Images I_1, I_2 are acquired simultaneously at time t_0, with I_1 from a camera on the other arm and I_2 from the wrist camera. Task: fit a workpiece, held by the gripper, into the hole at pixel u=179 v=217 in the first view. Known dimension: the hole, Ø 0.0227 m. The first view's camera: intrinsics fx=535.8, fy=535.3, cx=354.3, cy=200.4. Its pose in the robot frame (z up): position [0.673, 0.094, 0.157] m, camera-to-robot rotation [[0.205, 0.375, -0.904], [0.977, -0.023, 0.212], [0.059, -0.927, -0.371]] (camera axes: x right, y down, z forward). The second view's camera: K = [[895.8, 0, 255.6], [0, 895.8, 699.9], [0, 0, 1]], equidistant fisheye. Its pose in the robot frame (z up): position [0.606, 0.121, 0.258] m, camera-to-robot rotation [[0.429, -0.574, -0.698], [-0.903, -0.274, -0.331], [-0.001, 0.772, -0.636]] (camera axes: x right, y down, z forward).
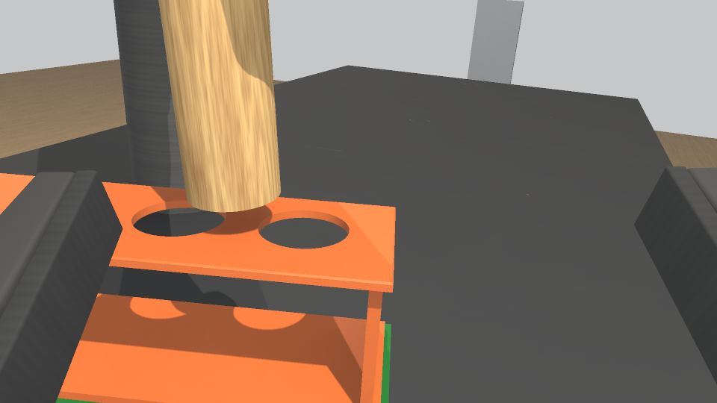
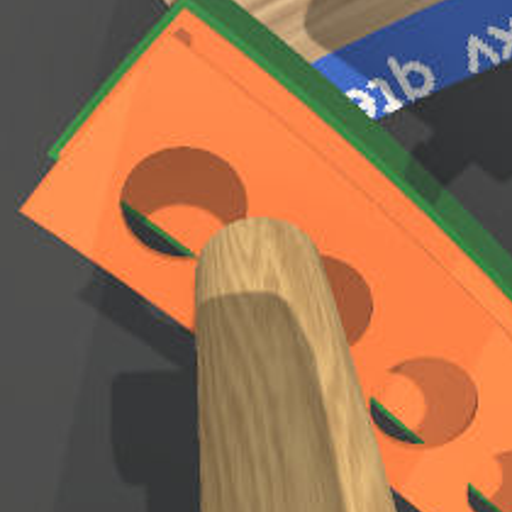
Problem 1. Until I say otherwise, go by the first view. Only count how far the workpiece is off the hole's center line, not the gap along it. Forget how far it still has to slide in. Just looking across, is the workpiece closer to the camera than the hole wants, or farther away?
closer
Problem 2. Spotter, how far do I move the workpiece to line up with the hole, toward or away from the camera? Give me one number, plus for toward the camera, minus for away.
-6.0 mm
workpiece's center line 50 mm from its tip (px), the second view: (285, 432)
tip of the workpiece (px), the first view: (234, 193)
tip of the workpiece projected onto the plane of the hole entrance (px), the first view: (235, 223)
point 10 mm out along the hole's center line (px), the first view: (177, 179)
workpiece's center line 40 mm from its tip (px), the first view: (216, 21)
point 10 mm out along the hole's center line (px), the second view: (315, 331)
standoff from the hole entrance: 8.1 mm
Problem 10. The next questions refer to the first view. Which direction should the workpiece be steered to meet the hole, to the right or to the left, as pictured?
It should be steered to the left.
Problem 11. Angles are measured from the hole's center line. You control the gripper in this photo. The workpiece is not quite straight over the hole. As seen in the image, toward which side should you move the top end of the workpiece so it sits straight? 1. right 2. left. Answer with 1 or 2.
1
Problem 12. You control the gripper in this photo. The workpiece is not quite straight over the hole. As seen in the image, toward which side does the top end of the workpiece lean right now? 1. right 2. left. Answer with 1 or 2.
2
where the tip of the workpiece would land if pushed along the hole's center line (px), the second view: (259, 257)
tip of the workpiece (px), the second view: (259, 274)
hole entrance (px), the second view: (313, 308)
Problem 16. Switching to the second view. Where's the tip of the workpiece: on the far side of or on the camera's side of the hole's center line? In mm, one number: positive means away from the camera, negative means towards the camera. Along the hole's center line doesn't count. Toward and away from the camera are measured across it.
-11.3
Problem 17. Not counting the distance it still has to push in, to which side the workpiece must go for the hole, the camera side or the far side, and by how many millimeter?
To the far side, 11.3 mm.
